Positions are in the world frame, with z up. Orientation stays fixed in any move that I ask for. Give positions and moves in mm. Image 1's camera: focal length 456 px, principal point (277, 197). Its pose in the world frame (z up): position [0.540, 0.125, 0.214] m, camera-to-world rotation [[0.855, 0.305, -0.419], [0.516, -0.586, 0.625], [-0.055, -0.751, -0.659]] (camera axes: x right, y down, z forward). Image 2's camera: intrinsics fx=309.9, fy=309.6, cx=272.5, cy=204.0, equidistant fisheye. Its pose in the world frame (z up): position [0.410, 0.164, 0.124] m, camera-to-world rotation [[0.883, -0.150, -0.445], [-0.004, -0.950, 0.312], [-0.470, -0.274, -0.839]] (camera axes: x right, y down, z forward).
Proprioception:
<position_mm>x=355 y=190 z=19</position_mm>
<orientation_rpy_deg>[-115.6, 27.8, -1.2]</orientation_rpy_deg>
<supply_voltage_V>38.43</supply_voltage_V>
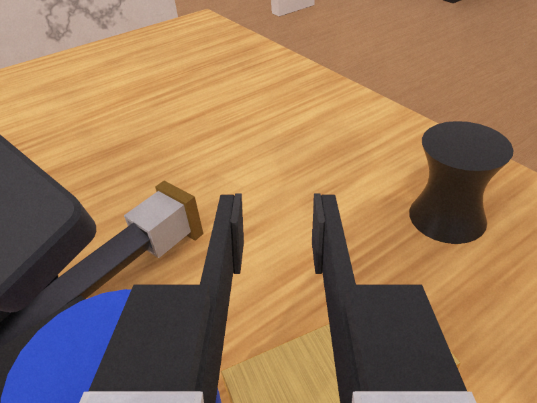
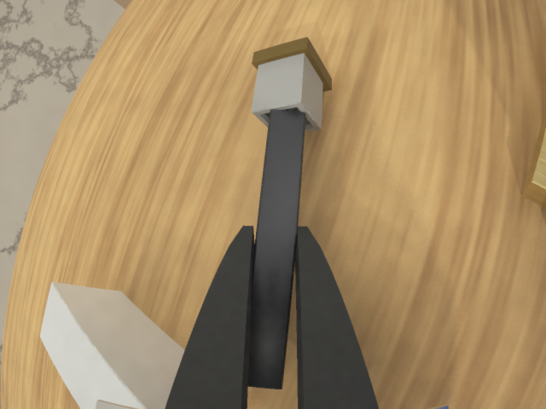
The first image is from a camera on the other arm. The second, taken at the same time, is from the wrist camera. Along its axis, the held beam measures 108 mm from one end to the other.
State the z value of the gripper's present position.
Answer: 19
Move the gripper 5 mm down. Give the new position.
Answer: x=355 y=190 z=14
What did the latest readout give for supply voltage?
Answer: 38.43 V
